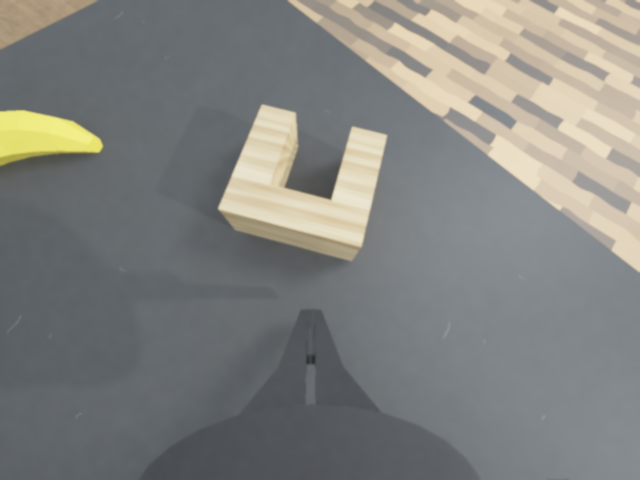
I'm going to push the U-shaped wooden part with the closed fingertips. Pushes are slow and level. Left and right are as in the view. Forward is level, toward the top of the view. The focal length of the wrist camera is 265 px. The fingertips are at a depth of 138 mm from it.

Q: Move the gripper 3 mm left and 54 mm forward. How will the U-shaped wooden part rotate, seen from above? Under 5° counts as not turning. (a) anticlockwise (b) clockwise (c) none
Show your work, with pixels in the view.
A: The push goes from (311, 313) to (306, 215).
In the view, it goes mostly up.
The center of mass is at (305, 191).
The push's line passes through the center of mass.
Pushing up, through the center of mass, slides it with almost no turn.
Answer: c
